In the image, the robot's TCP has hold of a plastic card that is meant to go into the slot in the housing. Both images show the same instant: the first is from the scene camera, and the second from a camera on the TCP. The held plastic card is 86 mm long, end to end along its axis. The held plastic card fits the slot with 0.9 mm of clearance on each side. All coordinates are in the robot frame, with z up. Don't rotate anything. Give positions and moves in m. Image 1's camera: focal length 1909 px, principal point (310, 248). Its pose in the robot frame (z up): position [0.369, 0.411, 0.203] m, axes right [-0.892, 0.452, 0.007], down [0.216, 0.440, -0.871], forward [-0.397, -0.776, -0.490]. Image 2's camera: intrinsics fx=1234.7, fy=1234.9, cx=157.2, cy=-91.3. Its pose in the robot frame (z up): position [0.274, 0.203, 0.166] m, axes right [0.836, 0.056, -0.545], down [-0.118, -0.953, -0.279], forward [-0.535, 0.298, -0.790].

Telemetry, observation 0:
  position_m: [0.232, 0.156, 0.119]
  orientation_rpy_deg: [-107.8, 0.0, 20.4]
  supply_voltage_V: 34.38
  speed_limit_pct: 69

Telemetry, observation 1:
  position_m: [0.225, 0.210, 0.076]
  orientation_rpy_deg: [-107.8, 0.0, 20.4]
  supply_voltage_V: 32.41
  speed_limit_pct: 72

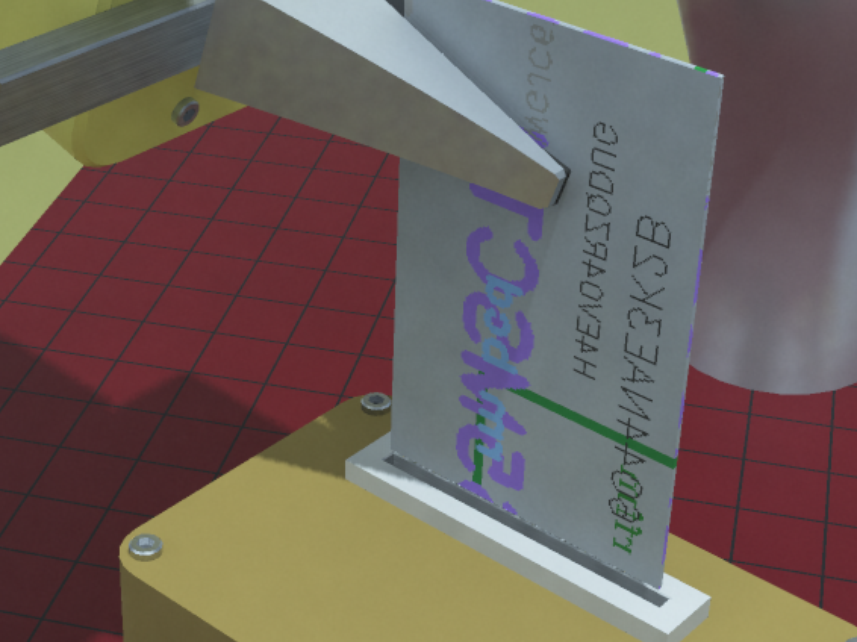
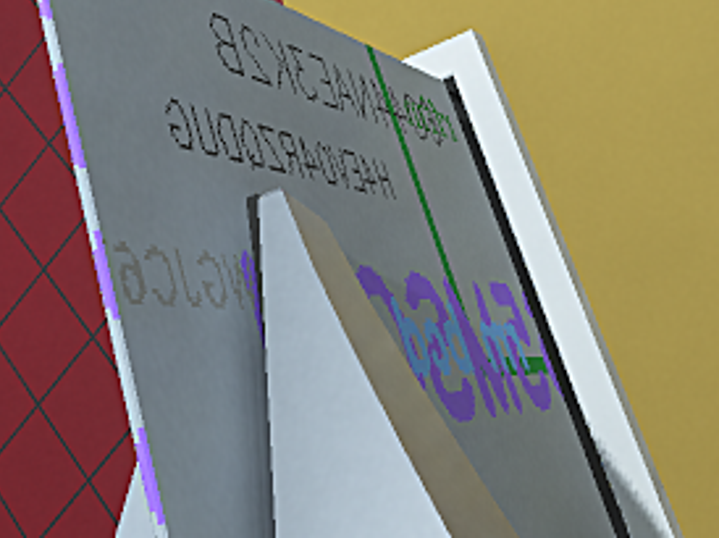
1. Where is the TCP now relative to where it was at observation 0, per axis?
[-0.007, 0.054, -0.043]

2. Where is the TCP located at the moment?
[0.225, 0.210, 0.076]

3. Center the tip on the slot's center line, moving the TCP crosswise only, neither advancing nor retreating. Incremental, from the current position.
[0.000, 0.000, 0.000]
